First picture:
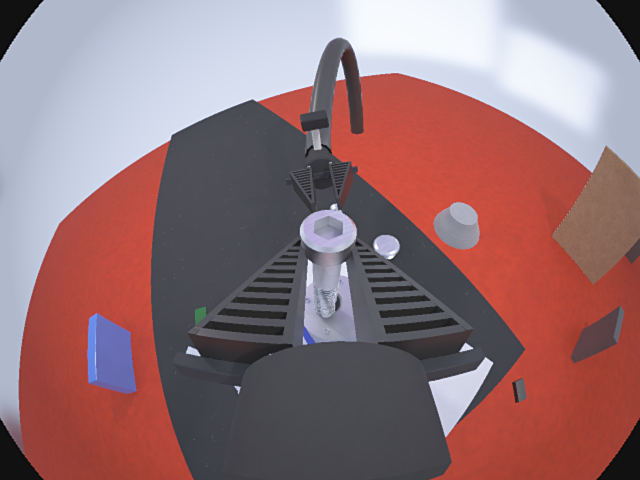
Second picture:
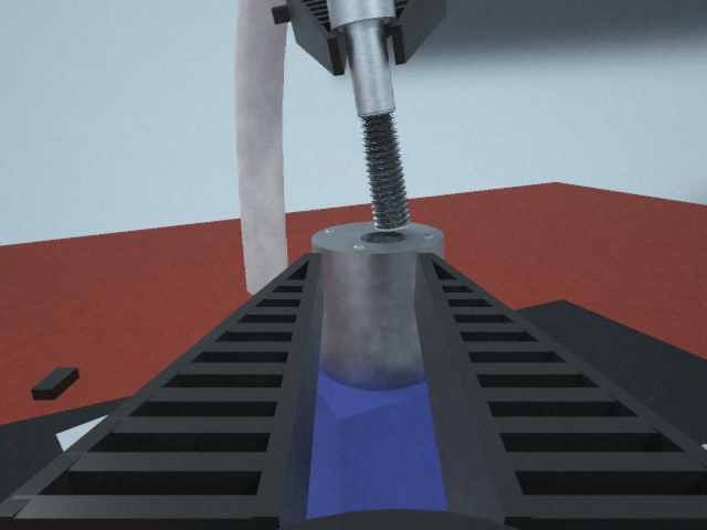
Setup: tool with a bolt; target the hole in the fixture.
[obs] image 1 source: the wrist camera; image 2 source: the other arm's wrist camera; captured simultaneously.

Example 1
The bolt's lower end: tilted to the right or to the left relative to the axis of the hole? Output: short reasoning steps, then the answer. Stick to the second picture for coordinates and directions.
Lower end at (393, 227)
50 mm back along its center line: (379, 131)
If it were straight, that would be at (391, 130)
The difference has a component of 12.6 px to the left
At about 1.99 px/mm, that's 12.6 / 1.99 = 6.3 mm
Its upper end leans asin(6.3 / 50) = 7° that way, so its lower end points to the right
Answer: Right
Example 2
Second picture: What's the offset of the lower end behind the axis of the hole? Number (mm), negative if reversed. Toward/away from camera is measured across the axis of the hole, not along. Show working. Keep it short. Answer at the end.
The second picture: lower end at (393, 227), hole at (383, 237)
The first picture: lower end at (324, 308), hole at (329, 302)
Let g be the gap along the axis, d the offset away from the second picture's camera, and s the offset to the right in the second picture
s ≈ 5.1 mm
In the second picture it looks 5.1 mm out along the axis: 0.97 g + 0.24 d = 5.1
In the first picture it looks -5.1 mm out along the axis: 0.4 g - 0.91 d + 0.15 s = -5.1
Solving: g = 3.3 mm, d = 7.9 mm
Answer: 7.9
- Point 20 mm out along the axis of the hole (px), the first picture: (328, 293)
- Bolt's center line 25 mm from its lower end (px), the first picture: (325, 297)
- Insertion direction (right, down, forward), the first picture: [0.13, 0.62, 0.78]
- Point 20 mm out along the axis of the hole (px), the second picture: (382, 199)
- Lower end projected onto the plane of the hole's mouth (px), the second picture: (393, 233)
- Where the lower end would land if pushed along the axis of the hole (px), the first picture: (325, 309)
